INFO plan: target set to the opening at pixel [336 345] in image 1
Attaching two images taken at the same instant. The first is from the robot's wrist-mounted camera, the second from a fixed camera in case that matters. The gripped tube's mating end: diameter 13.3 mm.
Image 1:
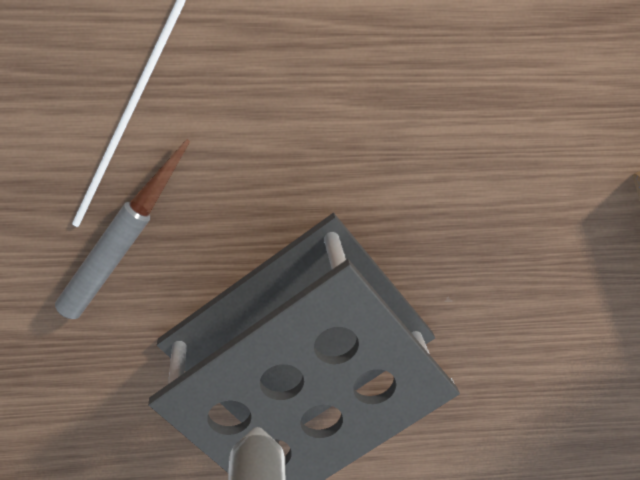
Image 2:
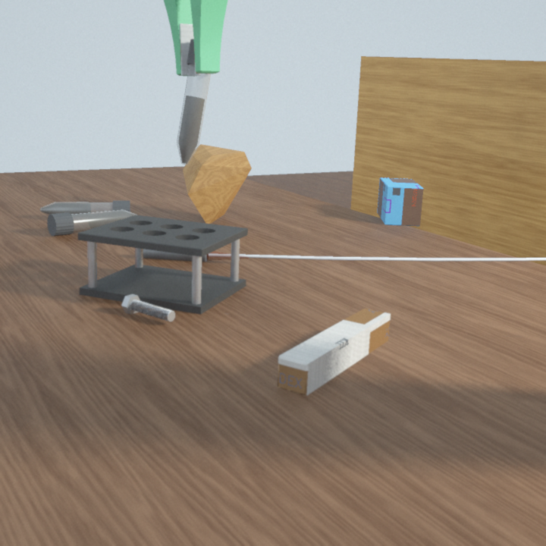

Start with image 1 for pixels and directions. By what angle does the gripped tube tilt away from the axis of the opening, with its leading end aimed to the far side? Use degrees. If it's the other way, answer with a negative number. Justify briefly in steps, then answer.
If it were straight, the gripped tube would be seen about 42° from end-on
It's seen about 31° from end-on
Its rear end leans 42 - 31 = 11° to the near side, so its leading end points to the far side
Answer: 11
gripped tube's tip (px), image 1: [257, 432]
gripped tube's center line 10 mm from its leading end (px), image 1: [257, 454]
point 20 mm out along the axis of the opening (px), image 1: [346, 387]
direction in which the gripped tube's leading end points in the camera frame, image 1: [-0.07, -0.28, 0.96]
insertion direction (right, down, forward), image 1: [-0.11, -0.46, 0.88]
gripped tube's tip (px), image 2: [184, 164]
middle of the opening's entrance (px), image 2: [203, 230]
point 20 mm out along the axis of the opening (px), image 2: [204, 196]
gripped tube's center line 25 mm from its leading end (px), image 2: [191, 122]
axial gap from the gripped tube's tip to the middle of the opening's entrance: 35.2 mm
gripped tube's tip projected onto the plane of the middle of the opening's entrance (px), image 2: [183, 222]
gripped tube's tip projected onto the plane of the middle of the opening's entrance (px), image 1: [252, 352]
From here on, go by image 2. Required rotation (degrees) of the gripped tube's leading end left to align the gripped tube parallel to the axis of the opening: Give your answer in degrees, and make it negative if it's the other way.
-9
